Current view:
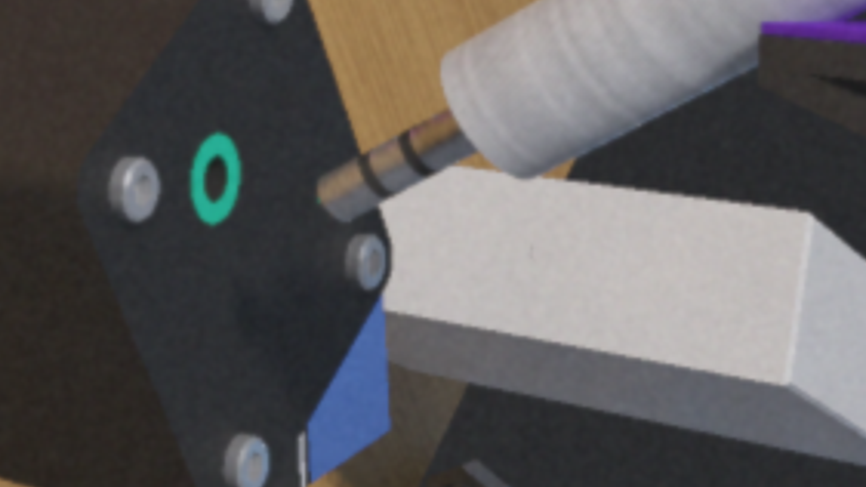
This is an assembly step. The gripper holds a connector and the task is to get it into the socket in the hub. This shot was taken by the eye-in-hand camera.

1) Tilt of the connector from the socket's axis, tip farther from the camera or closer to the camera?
farther
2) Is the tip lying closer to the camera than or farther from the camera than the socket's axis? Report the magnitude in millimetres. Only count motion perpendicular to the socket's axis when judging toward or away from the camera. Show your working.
Tip at (329, 201), socket at (215, 178)
Gap along the axis ≈ 12.8 mm
Pushed straight in, it lands at (171, 177)
Its miss has a component of 43.9 px closer to the camera
Scale that way ≈ 6.88 px/mm
Offset = 43.9 / 6.88 = 6.4 mm
=> 6.4 mm closer
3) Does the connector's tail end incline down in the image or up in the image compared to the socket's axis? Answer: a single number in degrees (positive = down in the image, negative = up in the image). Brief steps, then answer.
Tip at (329, 201)
20 mm back along its center line: (568, 72)
If it were straight, that would be at (621, 246)
The difference has a component of 165.1 px up in the image
At about 15.52 px/mm, that's 165.1 / 15.52 = 10.6 mm
Its tail end leans asin(10.6 / 20) = 32° that way, so its tip points down in the image
=> -32
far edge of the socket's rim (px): (227, 180)
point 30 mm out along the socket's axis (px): (614, 238)
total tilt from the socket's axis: 33°
